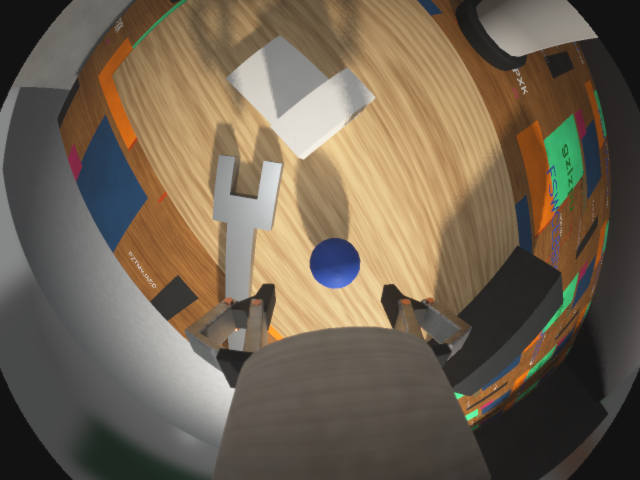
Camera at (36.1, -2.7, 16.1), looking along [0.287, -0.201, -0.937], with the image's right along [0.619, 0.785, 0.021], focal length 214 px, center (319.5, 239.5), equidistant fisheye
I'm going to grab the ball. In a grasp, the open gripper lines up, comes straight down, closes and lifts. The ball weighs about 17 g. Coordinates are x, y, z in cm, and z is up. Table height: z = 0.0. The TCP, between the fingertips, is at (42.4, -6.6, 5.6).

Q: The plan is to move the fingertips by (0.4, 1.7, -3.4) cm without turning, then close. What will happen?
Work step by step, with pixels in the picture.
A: Open fingertips: (303, 257) and (390, 257)
Their height above the table: 2.2 cm
Way in: clear.
The fingers overlap it by 1.6 cm from their tips.
Width at the pads: 3.6 cm
Once gripped, the pads press on it about 10° from head-on.
Weight: about 17 g
Center of mass: (334, 263), 0.6 cm horizontally from the middle of where it's gripped
The pads can hold that.
Answer: It's held firmly, and lifts cleanly.

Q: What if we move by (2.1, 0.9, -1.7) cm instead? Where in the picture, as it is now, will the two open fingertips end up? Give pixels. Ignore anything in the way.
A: (310, 292) and (399, 290)

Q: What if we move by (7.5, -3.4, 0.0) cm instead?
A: (311, 370) and (388, 366)

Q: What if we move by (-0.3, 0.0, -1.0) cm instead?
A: (274, 281) and (375, 281)

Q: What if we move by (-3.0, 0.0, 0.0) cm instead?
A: (239, 257) and (355, 259)

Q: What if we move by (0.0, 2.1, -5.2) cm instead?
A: (306, 240) and (385, 242)

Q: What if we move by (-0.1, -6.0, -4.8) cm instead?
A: (237, 294) and (308, 297)

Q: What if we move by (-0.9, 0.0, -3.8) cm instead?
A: (274, 255) and (361, 257)
